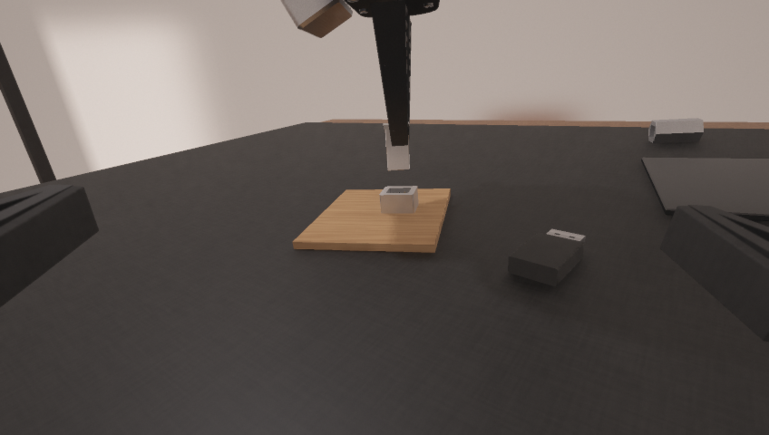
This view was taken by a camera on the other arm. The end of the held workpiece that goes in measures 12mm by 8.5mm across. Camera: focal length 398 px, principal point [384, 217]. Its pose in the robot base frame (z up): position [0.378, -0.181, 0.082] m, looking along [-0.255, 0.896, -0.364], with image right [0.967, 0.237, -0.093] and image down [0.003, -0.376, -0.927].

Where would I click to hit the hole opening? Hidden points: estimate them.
[398, 190]
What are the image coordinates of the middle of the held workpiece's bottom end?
[398, 168]
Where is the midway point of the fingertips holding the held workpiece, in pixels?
[401, 142]
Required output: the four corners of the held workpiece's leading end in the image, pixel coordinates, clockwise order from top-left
[387, 167], [408, 166], [409, 169], [387, 170]
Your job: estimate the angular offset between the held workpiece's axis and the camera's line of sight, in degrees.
78
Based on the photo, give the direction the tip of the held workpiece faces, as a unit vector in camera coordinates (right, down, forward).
[0.07, 0.94, 0.33]
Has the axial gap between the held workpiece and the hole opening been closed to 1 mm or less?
no
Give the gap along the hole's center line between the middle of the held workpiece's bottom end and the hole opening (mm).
11.3
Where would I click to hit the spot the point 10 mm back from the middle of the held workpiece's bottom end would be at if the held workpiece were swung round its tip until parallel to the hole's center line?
[397, 150]
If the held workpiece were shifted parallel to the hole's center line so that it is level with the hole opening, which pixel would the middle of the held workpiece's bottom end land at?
[400, 188]
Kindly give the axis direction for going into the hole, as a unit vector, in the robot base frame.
[0.00, 0.00, -1.00]
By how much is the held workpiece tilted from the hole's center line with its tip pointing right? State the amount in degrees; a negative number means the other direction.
-2
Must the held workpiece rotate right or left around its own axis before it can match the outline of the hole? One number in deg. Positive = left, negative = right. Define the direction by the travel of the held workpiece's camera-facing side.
+15
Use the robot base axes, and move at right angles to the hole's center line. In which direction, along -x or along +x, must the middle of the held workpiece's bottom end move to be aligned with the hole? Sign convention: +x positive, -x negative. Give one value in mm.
0.0
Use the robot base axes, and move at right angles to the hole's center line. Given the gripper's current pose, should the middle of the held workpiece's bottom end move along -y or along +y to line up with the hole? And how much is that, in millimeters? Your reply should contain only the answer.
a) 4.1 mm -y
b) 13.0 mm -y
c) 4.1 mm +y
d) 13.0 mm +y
a
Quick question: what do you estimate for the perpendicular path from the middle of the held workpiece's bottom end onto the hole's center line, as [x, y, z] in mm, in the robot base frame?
[0.0, -4.1, 0.0]
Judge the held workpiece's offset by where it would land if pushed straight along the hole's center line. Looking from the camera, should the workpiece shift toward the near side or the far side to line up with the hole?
Near side
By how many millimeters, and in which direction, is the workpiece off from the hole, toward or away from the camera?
4.0 mm away from the camera
